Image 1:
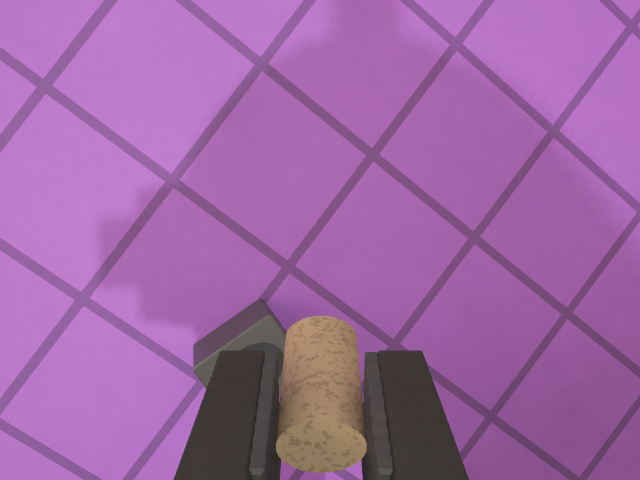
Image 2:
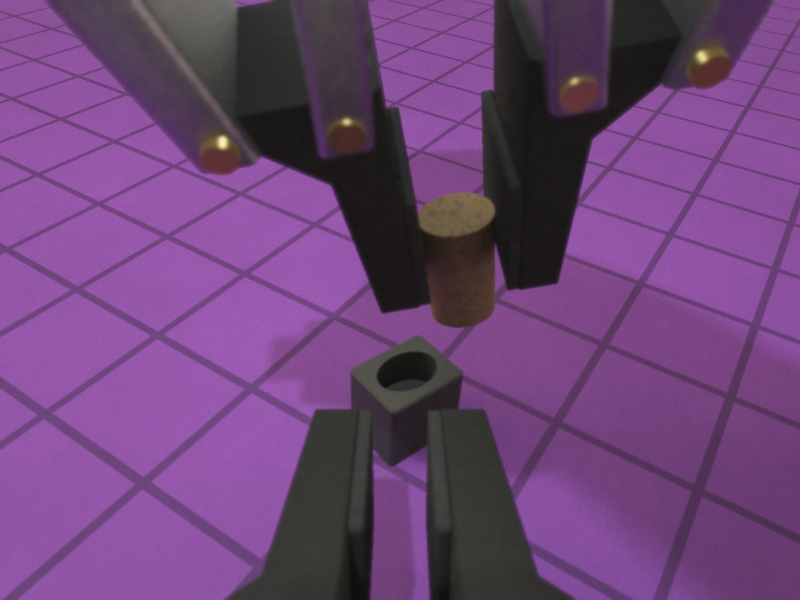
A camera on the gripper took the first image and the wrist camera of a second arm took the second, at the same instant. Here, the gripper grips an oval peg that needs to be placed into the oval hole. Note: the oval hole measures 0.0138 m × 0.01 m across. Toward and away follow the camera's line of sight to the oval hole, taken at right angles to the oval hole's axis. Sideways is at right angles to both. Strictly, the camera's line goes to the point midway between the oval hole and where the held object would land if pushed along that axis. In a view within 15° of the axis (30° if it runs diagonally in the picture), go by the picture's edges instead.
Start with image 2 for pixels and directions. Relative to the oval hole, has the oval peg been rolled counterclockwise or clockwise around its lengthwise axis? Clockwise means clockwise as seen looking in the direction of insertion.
clockwise
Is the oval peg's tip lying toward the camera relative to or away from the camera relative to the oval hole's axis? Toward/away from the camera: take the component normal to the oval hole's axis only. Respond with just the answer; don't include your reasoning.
away
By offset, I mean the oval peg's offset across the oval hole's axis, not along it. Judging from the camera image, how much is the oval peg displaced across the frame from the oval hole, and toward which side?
10.1 mm toward the right
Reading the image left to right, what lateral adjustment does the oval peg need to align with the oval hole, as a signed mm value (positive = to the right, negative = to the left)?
-10.1 mm
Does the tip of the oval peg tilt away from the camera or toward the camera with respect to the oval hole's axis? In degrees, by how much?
away, 19°
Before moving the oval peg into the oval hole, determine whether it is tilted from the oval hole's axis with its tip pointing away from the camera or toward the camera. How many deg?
away, 19°
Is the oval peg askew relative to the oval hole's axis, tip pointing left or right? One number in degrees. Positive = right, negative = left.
+7
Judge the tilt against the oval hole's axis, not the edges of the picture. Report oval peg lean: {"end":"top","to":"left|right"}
{"end":"top","to":"left"}
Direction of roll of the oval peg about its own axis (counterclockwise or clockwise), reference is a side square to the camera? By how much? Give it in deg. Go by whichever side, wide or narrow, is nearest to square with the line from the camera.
counterclockwise, 6°
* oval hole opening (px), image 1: (252,370)
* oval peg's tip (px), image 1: (321,338)
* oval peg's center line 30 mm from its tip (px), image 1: (321,446)
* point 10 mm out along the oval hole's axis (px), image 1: (257,387)
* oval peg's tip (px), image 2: (463,307)
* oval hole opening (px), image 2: (407,370)
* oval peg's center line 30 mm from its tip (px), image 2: (455,214)
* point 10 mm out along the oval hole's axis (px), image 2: (409,334)
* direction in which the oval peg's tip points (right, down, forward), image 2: [0.12, 0.54, 0.83]
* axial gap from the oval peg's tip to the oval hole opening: 9.4 mm
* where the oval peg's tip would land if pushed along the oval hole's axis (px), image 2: (458,340)
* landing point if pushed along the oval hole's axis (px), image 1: (312,326)
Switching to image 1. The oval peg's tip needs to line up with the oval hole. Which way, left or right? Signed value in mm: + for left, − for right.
+14.5
